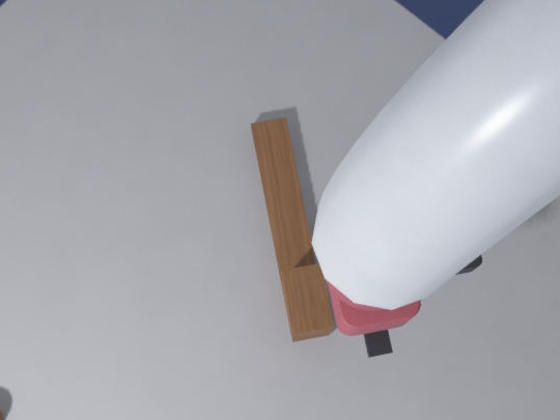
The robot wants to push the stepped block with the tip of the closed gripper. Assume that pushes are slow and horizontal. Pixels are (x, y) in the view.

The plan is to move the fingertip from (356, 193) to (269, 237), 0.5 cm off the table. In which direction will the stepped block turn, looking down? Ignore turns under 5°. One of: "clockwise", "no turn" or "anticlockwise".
anticlockwise
